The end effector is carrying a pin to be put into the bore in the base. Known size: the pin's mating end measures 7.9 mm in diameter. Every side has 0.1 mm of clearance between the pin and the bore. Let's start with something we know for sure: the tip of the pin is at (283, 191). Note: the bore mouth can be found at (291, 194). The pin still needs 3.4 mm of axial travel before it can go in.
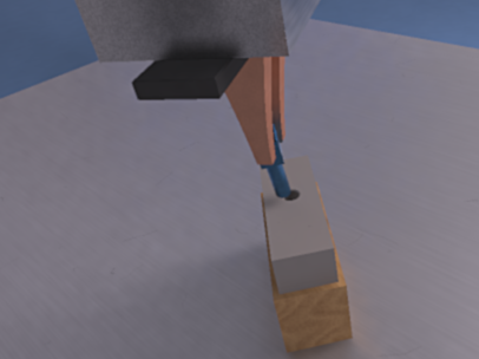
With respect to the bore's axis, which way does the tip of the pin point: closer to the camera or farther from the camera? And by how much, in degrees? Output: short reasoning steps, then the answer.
If it were straight, the pin would be seen about 54° from end-on
It's seen about 39° from end-on
Its back end leans 54 - 39 = 15° closer to the camera, so its tip points farther from the camera
Answer: 15° farther
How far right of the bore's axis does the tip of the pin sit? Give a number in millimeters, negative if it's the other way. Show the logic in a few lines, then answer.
Tip at (283, 191), bore at (291, 194)
Gap along the axis ≈ 3.4 mm
Pushed straight in, it lands at (284, 197)
Its miss has a component of 7.0 px left
Scale that way ≈ 2.02 px/mm
Offset = 7.0 / 2.02 = 3.5 mm
Answer: -3.5
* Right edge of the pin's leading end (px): (291, 189)
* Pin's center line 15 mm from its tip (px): (276, 172)
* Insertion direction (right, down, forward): [0.09, 0.79, 0.60]
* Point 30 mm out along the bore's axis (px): (281, 143)
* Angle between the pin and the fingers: 16°
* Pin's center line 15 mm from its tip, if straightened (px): (278, 166)
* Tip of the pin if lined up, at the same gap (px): (290, 189)
